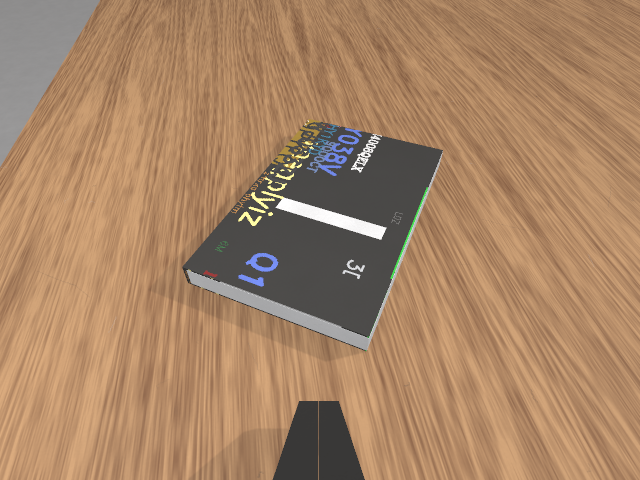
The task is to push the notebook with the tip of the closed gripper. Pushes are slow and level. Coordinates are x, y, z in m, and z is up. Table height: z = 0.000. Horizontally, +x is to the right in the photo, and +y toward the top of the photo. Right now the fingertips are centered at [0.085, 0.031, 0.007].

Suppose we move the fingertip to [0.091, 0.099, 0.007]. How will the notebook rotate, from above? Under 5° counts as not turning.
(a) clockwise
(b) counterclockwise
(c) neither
c

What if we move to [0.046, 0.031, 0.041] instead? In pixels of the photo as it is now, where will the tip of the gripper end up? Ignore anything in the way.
[179, 374]
